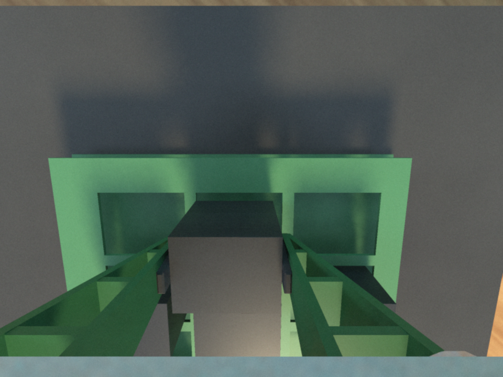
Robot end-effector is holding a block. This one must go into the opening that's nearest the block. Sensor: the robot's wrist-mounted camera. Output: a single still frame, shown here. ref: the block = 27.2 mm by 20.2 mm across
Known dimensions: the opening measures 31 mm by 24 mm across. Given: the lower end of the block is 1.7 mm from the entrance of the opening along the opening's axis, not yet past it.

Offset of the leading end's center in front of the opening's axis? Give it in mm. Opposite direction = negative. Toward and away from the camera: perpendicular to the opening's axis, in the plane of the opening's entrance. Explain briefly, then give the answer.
Leading end at (234, 227), opening at (239, 224)
Gap along the axis ≈ 1.7 mm
Pushed straight in, it lands at (234, 226)
Its miss has a component of 2.2 px away from the viewer
Scale that way ≈ 2.61 px/mm
Offset = 2.2 / 2.61 = 0.8 mm
Answer: -0.8

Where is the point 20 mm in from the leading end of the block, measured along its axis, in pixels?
(230, 251)

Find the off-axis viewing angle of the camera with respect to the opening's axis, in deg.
19

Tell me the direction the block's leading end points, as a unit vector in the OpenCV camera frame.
[0.00, -0.21, 0.98]

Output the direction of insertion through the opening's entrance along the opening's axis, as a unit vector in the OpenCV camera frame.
[0.00, -0.21, 0.98]

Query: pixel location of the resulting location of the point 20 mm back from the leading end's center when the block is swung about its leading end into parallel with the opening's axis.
(230, 251)

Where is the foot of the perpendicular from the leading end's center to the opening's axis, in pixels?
(239, 226)

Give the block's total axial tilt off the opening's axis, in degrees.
0
